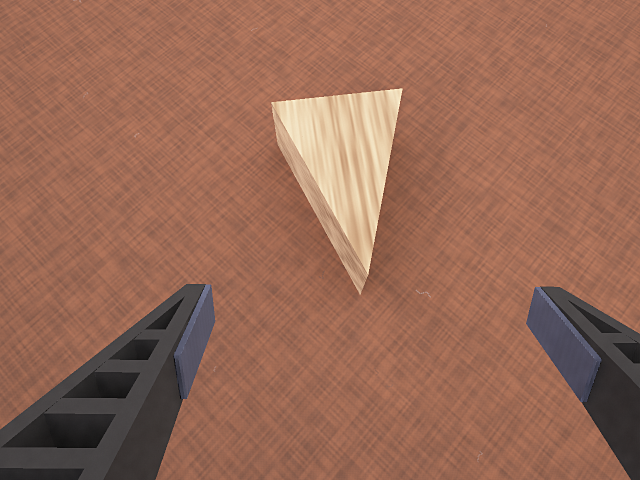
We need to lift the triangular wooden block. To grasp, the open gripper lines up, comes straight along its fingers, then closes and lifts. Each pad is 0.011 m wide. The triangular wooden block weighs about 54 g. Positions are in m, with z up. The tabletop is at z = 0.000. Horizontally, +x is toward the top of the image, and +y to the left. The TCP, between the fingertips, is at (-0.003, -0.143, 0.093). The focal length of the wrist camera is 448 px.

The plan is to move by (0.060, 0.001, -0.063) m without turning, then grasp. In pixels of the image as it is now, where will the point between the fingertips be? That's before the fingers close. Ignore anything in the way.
(348, 196)

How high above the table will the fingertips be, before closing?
0.030 m

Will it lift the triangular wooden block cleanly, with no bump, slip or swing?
Yes

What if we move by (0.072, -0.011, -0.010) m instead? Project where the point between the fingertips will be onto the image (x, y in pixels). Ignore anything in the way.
(392, 92)

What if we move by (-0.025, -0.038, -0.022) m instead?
(501, 411)

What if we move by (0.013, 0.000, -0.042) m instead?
(356, 292)

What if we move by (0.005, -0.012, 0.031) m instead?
(453, 246)
